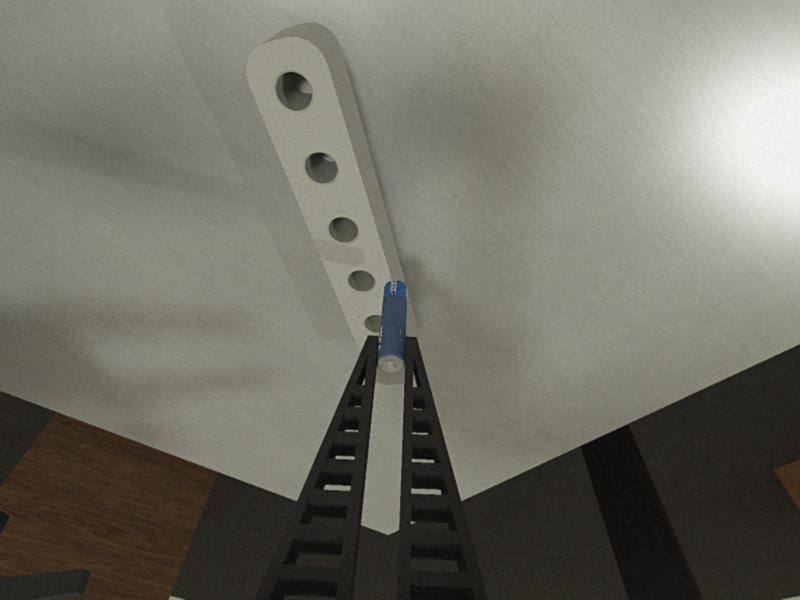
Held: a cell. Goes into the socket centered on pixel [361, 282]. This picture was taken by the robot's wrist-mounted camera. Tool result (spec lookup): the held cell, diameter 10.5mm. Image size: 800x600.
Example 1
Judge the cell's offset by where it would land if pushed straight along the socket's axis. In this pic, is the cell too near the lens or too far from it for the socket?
Too near

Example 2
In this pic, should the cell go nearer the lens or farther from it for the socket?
Farther

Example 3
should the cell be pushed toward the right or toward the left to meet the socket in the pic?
toward the left

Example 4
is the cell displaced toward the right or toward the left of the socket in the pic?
toward the right
